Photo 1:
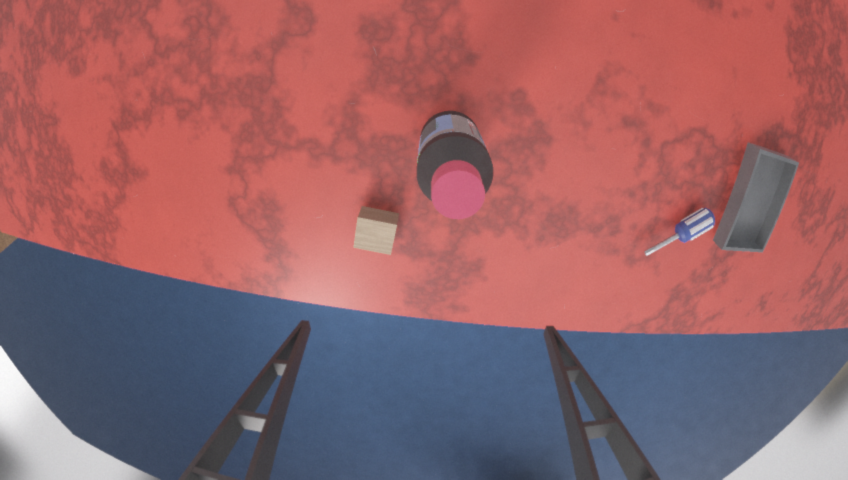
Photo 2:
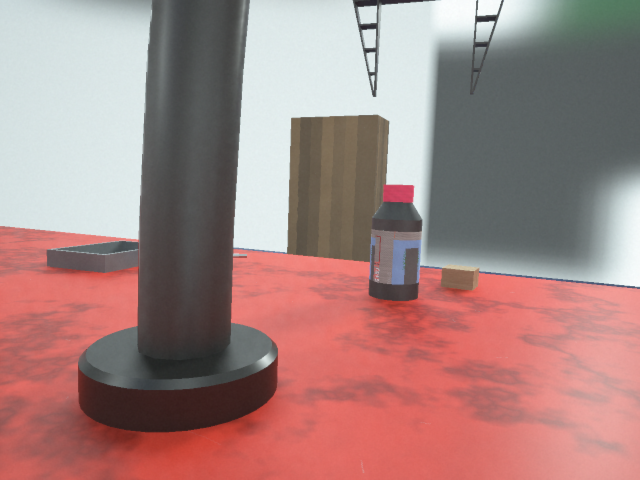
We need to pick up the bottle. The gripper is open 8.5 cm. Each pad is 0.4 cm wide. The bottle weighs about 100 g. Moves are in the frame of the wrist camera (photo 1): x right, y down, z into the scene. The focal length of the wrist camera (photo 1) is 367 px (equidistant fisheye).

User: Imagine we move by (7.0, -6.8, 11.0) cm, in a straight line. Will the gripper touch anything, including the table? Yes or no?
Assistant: Yes
